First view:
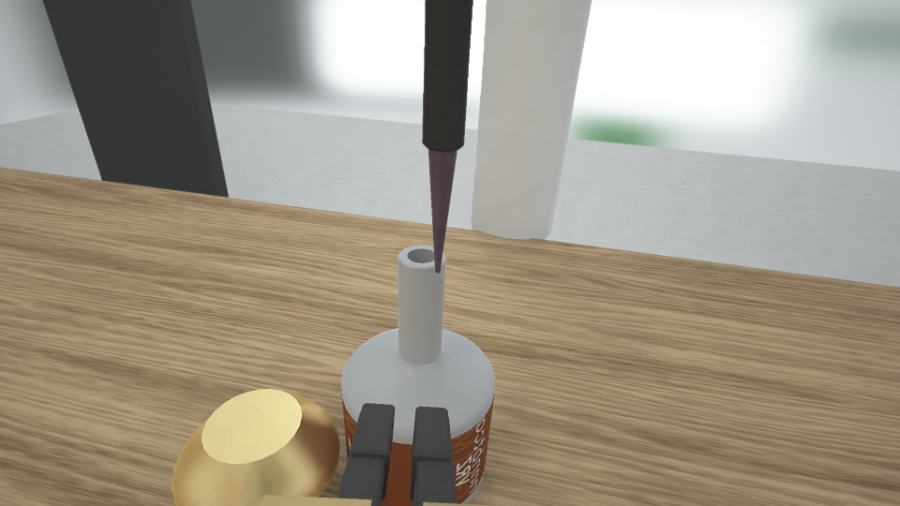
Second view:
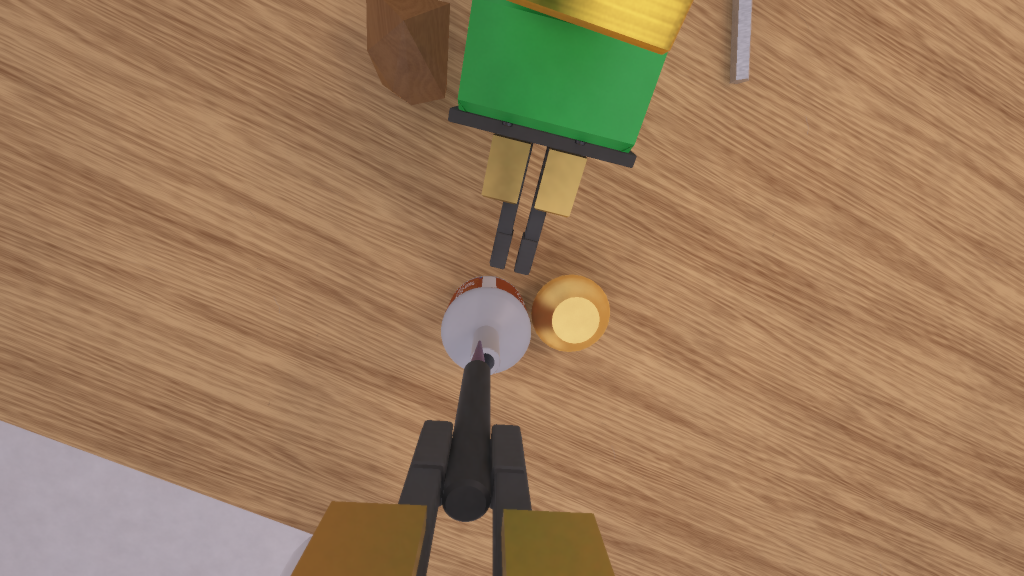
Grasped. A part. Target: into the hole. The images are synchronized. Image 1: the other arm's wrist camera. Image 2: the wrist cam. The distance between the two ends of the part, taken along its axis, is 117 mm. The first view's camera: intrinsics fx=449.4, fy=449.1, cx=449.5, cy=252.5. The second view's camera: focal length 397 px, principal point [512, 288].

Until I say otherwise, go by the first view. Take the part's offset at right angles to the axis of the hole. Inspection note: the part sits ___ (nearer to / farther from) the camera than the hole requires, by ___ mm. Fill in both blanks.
Nearer to, 10.3 mm
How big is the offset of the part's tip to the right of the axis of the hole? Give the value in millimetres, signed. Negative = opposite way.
5.2
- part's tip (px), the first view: [437, 271]
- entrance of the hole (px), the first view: [422, 255]
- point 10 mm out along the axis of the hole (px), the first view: [422, 228]
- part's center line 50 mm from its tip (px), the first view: [444, 107]
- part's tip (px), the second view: [479, 341]
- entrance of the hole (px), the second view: [485, 362]
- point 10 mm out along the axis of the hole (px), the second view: [484, 369]
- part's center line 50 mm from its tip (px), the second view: [476, 382]
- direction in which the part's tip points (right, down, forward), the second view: [-0.05, -0.19, 0.98]
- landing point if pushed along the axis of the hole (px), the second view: [479, 341]
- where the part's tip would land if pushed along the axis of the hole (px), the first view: [437, 272]
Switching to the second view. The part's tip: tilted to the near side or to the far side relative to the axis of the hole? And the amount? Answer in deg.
0°
